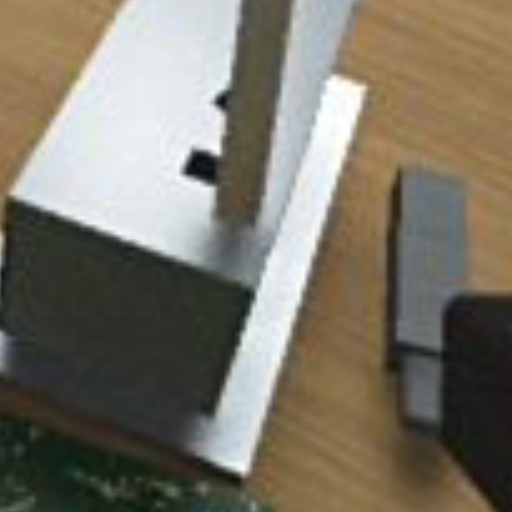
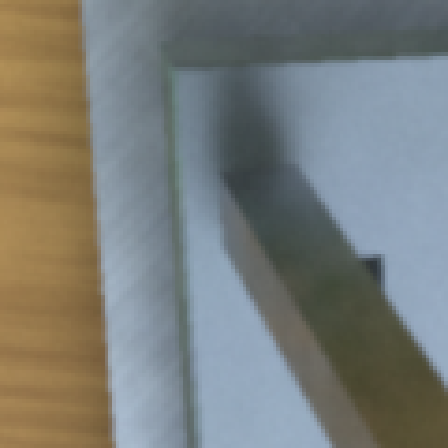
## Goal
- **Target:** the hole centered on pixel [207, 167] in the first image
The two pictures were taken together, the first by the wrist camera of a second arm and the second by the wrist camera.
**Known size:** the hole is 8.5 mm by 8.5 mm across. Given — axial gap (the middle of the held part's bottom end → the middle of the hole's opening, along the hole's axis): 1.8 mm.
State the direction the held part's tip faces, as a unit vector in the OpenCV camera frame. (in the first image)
[-0.06, 0.93, 0.37]
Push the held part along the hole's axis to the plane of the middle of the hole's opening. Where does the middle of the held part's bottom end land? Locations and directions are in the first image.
(235, 219)
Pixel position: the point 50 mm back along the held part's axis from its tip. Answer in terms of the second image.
(399, 435)
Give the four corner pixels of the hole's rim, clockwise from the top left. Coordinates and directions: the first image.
(193, 146), (234, 161), (223, 189), (180, 174)
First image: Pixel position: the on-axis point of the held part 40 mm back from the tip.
(266, 10)
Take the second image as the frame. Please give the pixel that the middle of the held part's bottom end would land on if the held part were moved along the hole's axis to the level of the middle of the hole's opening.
(258, 202)
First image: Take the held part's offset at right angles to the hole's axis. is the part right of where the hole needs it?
yes
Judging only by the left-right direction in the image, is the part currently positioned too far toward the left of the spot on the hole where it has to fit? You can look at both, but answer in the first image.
No
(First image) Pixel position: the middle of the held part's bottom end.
(237, 212)
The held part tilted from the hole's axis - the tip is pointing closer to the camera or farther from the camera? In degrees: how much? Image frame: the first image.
Closer, 16°
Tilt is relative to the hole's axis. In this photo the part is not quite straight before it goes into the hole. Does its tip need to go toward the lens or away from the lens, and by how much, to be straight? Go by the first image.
Away from the lens, 16°
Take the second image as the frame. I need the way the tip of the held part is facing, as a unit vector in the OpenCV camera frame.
[-0.32, -0.43, 0.84]
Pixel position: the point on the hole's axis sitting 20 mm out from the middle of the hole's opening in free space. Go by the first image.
(228, 91)
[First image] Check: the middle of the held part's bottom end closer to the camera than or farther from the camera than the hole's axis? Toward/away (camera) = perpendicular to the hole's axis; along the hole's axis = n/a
Closer
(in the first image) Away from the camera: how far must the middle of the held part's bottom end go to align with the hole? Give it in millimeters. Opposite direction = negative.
11.1
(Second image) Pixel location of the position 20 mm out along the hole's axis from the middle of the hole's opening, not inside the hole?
(367, 333)
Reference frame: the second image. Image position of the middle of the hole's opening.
(343, 296)
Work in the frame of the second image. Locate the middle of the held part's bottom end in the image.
(259, 205)
